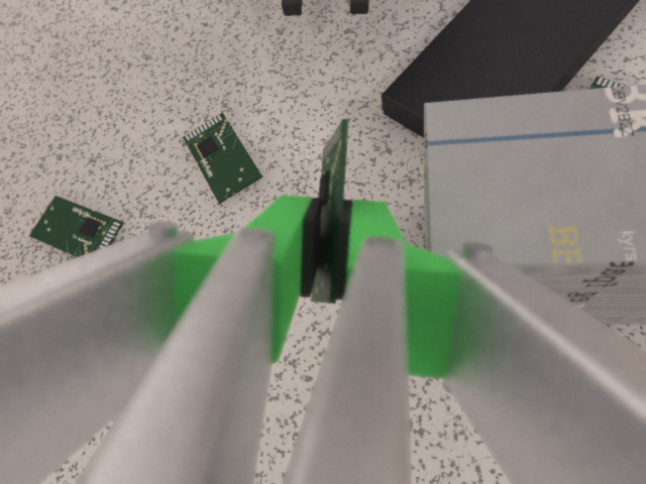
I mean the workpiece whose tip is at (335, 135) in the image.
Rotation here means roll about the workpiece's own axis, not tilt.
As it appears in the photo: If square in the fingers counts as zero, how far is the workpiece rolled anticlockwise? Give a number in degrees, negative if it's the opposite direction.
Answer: -15
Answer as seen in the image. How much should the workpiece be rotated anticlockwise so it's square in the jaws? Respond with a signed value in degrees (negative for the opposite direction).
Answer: 15
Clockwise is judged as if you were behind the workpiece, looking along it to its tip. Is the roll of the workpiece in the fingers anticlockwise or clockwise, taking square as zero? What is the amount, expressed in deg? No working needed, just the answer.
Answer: clockwise, 15°
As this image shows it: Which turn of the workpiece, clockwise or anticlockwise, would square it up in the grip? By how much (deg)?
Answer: anticlockwise, 15°
